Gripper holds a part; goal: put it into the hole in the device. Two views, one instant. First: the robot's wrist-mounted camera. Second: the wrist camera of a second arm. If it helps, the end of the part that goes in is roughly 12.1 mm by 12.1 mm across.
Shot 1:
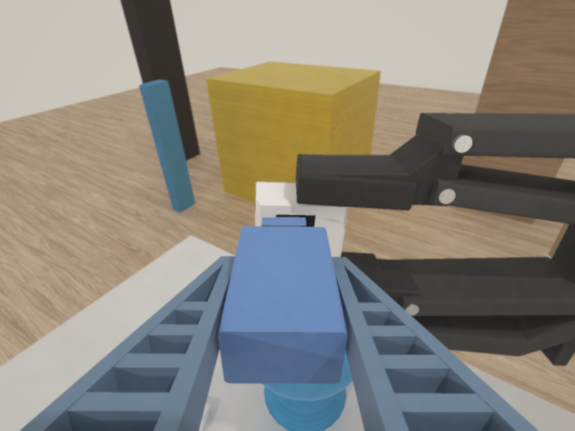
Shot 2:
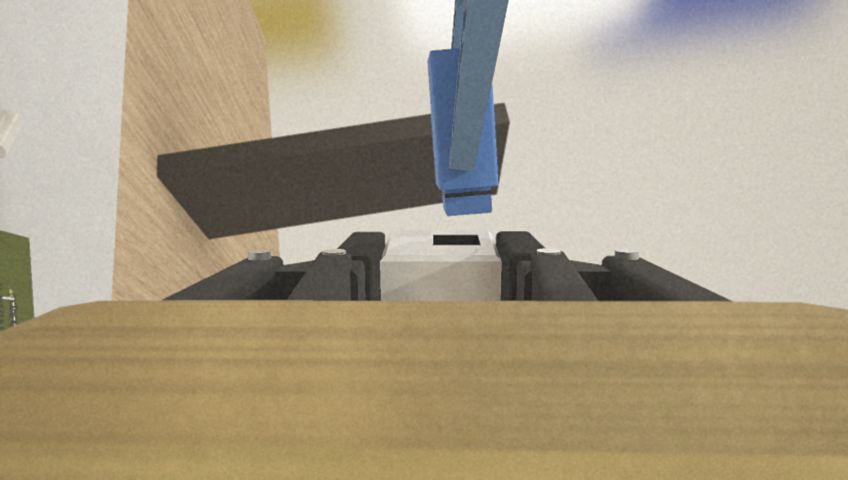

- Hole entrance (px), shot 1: (294, 232)
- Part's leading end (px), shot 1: (283, 234)
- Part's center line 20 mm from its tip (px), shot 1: (283, 280)
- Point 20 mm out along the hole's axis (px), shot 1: (302, 270)
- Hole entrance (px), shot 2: (456, 239)
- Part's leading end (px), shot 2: (467, 212)
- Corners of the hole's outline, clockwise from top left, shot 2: (433, 234), (478, 234), (481, 245), (432, 245)
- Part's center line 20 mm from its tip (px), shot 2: (462, 136)
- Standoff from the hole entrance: 7 mm
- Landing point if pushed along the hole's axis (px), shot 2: (466, 236)
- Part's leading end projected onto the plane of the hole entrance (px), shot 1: (282, 223)
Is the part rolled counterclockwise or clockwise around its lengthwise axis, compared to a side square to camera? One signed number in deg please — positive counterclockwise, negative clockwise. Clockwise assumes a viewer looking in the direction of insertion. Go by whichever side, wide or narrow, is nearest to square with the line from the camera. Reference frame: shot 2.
5
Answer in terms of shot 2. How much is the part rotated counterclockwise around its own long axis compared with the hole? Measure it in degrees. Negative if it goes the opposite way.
3
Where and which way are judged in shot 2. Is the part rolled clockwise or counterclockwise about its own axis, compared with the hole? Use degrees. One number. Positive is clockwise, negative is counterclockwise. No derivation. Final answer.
-3
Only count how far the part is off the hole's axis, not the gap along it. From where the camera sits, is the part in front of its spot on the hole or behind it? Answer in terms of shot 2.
behind
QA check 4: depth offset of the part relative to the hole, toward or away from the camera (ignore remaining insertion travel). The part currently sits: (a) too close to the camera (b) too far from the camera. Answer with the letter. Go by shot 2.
b
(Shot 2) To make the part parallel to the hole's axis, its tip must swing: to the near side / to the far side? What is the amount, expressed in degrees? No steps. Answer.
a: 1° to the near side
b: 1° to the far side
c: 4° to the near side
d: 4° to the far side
d
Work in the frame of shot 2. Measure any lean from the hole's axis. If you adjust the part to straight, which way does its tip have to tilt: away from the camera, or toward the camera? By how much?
Away from the camera, 4 degrees
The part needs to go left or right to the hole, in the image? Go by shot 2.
Left
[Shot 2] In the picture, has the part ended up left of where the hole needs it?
No
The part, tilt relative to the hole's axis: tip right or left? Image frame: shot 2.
Right
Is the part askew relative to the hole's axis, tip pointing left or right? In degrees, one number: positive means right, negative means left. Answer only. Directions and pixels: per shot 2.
4
